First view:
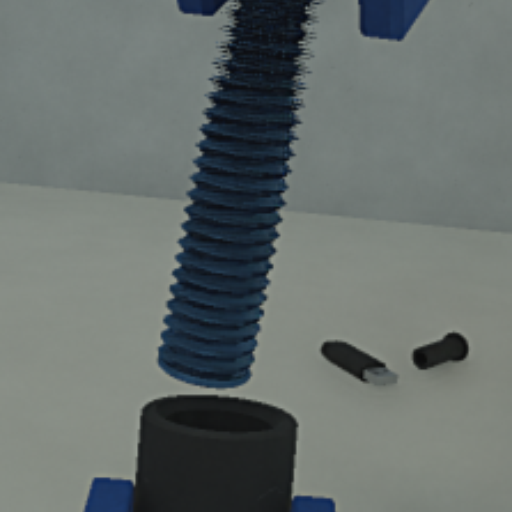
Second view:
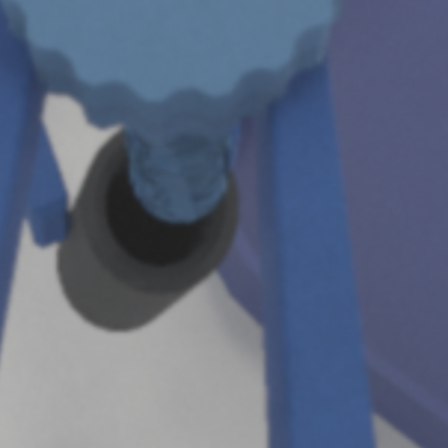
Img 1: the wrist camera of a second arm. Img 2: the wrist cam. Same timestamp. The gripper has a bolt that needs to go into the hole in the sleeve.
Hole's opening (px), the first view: (219, 413)
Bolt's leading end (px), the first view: (203, 370)
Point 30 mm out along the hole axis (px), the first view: (239, 172)
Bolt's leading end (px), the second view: (180, 169)
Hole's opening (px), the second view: (161, 202)
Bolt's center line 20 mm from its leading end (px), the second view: (178, 115)
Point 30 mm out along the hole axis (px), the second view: (197, 152)
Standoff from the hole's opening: 6 mm
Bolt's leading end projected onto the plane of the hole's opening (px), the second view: (173, 178)
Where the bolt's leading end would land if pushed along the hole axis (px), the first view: (199, 415)
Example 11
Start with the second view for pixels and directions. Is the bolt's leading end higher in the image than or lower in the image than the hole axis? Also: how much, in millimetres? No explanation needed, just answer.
3 mm higher
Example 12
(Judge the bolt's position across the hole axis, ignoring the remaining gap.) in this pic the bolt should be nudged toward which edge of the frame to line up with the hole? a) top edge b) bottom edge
b
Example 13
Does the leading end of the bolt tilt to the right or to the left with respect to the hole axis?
Right
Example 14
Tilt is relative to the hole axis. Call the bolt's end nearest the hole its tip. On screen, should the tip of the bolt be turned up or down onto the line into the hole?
up
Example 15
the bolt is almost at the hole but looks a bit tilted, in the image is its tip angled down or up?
its tip is angled down.
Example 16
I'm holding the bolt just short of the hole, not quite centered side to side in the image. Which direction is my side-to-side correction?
Leftward.
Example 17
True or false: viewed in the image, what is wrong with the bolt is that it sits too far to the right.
True
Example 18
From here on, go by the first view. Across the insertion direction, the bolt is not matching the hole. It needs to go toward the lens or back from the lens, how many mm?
Back from the lens, 2 mm.
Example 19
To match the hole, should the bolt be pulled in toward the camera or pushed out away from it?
Pushed out
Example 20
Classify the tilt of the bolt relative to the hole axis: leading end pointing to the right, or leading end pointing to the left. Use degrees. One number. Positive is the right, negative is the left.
-5.9
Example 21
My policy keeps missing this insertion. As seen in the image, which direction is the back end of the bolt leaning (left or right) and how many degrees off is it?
Right, 5.9 degrees
